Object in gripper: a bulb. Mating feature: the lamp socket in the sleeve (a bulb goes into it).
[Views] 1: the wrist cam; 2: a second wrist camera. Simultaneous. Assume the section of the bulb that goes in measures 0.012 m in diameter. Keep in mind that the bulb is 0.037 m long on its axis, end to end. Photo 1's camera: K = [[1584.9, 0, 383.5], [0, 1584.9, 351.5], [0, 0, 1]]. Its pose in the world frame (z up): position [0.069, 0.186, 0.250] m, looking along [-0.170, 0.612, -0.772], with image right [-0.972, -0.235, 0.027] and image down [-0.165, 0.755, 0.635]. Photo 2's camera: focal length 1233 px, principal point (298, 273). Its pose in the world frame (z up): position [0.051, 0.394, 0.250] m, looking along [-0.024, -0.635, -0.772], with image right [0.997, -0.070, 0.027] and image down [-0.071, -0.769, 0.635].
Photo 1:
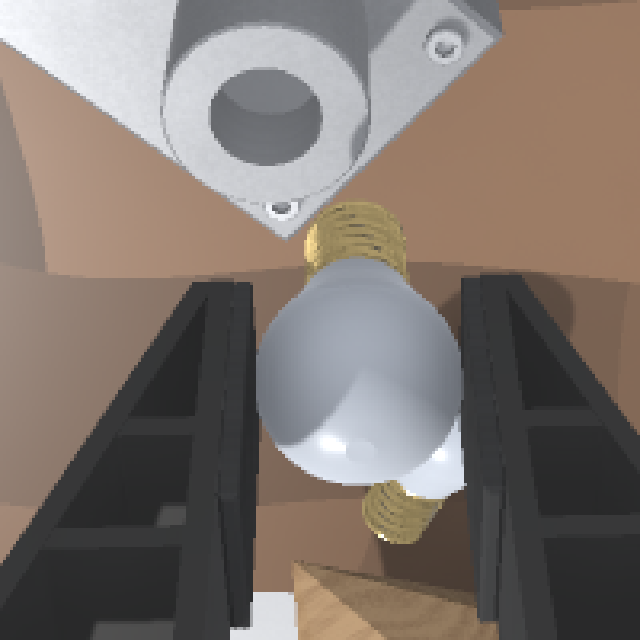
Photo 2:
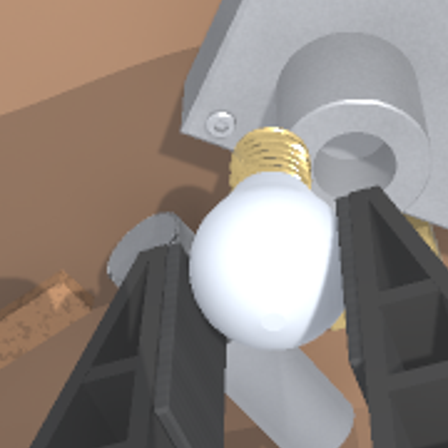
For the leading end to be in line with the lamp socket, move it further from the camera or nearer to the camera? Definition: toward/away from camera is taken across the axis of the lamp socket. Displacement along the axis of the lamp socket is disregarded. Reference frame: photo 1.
nearer

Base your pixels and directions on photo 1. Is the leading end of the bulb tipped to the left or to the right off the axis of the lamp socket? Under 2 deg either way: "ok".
ok

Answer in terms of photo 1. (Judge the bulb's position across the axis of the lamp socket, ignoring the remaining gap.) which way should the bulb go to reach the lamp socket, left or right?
left
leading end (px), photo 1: (355, 239)
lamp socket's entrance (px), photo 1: (266, 118)
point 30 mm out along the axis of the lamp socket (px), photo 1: (257, 270)
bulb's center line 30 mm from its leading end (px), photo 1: (359, 407)
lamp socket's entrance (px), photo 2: (354, 167)
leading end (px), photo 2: (270, 158)
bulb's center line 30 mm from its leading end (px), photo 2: (273, 288)
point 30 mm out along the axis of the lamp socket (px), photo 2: (368, 289)
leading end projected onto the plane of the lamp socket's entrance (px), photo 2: (270, 127)
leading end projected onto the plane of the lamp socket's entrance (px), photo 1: (354, 198)

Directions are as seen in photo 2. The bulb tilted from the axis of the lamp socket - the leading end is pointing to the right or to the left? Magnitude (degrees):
0.0 deg
